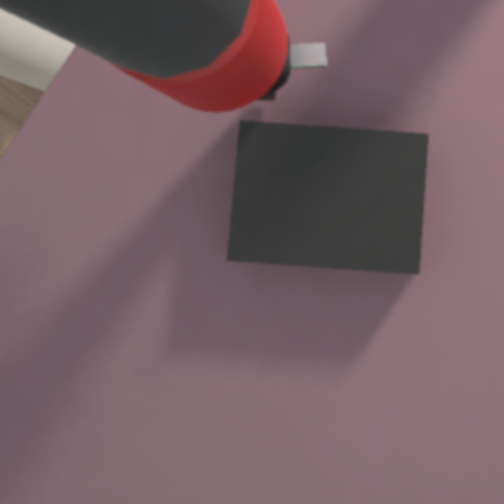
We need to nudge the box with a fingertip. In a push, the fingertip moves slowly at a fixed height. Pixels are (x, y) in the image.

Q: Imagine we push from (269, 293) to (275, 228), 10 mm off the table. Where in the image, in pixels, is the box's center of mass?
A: (330, 197)

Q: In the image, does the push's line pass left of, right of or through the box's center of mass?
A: Left of it

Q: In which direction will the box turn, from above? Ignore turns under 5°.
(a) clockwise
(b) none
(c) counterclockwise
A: a
